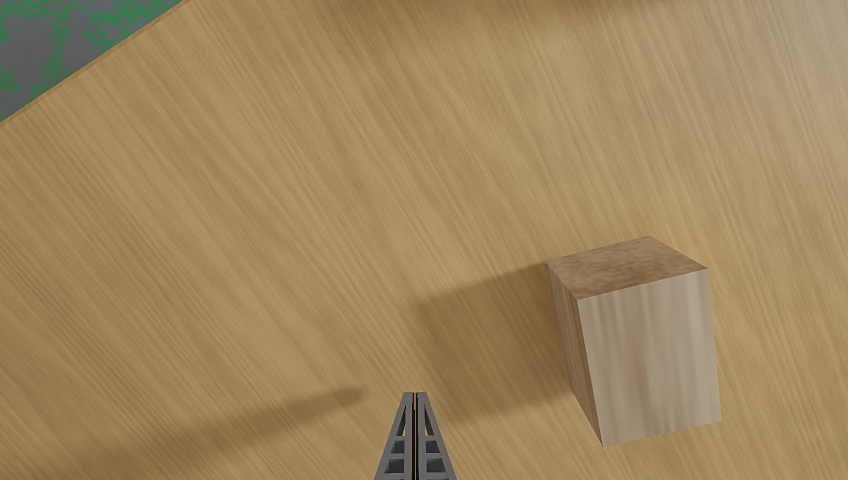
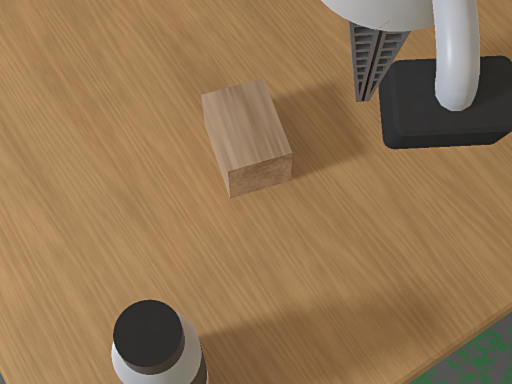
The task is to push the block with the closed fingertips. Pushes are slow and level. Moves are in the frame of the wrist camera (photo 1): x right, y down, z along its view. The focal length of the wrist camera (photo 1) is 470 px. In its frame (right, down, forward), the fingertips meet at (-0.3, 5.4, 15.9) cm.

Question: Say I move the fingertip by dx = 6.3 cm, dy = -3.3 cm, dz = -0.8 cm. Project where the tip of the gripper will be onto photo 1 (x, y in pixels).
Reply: (613, 303)

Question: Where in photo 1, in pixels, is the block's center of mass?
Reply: (627, 335)

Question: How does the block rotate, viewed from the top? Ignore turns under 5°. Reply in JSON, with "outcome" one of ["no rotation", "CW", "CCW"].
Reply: {"outcome": "CW"}

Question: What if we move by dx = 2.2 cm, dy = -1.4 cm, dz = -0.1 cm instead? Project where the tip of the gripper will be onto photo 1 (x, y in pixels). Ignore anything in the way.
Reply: (481, 357)

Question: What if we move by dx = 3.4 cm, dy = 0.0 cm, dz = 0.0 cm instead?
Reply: (516, 399)

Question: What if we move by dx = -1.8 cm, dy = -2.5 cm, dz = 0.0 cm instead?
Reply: (361, 325)

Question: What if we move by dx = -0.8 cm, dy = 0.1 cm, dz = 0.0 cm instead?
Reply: (392, 401)

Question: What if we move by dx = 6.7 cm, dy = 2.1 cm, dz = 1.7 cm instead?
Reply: (595, 440)
